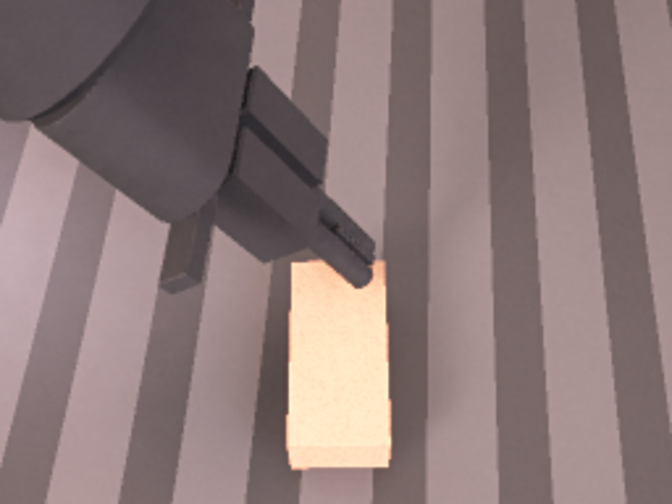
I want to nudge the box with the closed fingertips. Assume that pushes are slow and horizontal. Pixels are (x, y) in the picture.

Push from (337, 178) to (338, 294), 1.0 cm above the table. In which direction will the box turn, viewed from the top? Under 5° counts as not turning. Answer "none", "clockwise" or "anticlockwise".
none
